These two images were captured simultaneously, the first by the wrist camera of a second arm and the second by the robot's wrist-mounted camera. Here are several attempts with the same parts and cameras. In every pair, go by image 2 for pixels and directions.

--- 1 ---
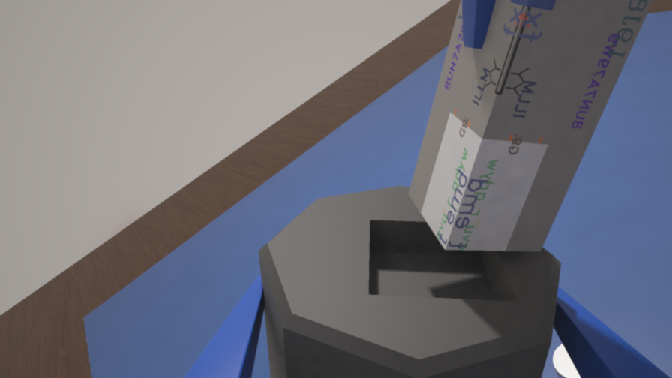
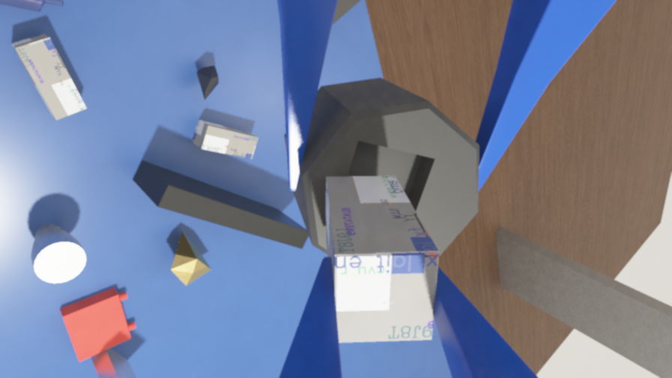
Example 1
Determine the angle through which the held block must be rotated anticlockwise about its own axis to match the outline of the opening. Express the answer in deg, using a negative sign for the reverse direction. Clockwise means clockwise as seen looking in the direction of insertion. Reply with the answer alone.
-16
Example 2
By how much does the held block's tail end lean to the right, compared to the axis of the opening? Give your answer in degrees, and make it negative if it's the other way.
-9
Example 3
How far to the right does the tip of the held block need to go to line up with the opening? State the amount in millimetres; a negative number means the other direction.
10
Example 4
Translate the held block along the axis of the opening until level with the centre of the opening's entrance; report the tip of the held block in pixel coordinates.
(356, 202)
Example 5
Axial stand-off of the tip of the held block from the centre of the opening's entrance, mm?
5 mm

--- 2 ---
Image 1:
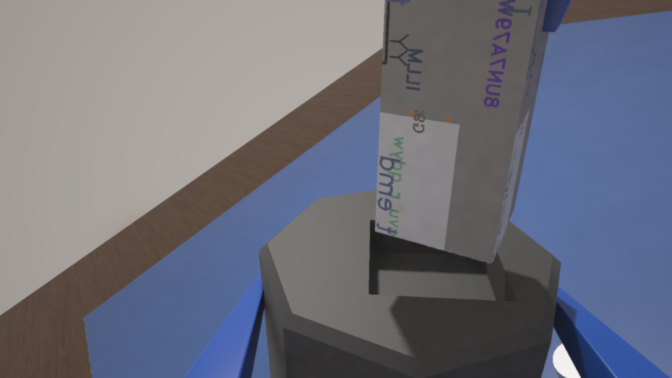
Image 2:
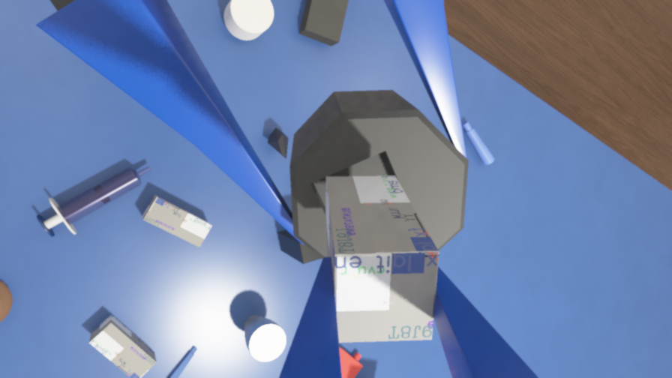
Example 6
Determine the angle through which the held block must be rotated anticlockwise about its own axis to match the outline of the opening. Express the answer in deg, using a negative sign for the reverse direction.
24
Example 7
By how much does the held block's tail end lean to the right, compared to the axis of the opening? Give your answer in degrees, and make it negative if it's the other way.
0
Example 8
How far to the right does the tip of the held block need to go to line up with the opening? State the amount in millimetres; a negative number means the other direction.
2
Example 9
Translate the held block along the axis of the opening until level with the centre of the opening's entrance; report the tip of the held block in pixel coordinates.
(356, 196)
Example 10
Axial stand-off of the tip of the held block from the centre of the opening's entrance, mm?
11 mm

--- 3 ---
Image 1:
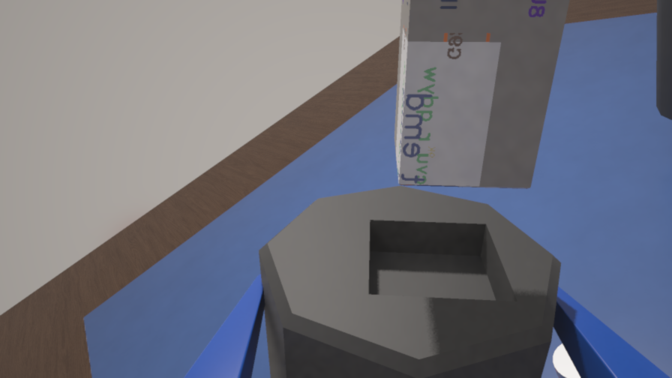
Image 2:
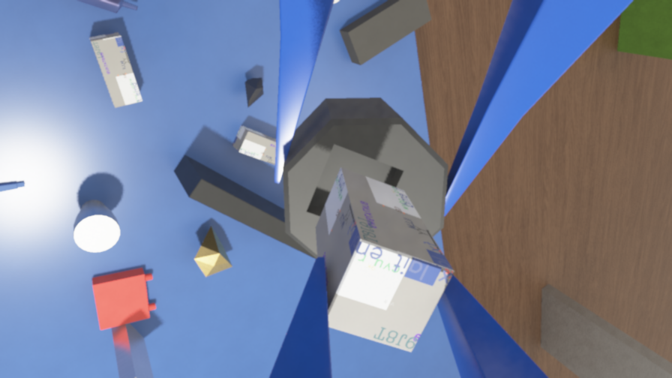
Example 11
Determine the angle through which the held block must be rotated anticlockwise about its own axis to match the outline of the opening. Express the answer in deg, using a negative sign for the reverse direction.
0
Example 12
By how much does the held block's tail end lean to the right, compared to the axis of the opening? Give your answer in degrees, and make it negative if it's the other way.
0
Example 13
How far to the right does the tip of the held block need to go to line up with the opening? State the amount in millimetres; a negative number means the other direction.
0
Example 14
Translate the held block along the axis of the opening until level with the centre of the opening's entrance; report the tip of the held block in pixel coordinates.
(352, 186)
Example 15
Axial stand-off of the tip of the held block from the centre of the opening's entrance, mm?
24 mm

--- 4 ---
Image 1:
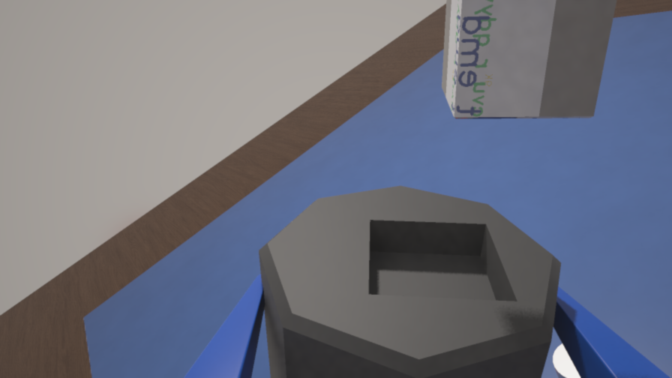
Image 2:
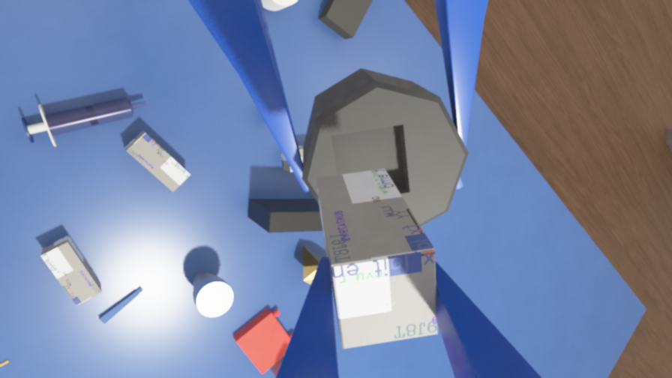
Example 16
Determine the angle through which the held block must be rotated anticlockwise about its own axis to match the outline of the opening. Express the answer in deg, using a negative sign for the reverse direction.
2
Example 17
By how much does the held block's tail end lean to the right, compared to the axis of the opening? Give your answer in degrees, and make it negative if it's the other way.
2
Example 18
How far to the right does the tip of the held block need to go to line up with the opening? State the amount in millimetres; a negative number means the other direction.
11
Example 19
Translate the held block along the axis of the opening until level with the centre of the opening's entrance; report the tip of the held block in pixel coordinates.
(345, 173)
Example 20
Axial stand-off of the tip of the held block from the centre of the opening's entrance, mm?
36 mm

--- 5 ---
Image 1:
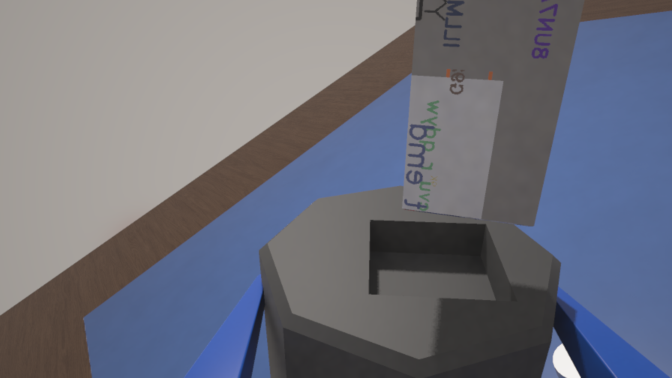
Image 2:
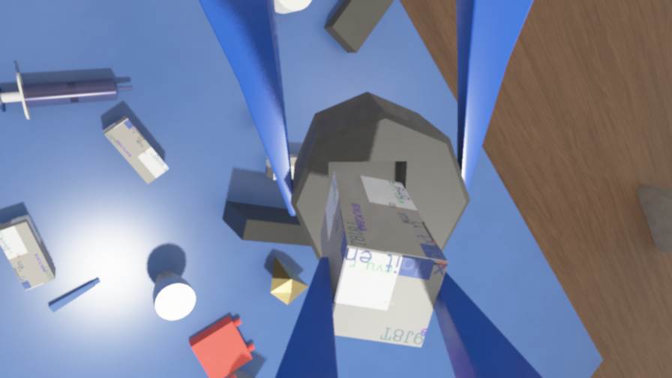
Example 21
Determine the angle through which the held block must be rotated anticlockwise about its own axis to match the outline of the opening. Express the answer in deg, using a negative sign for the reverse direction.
12
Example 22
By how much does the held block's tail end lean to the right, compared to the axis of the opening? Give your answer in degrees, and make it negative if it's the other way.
0
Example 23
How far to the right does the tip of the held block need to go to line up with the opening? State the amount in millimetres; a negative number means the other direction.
3
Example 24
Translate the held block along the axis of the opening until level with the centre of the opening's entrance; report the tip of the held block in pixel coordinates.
(355, 190)
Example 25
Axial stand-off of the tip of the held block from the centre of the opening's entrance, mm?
19 mm
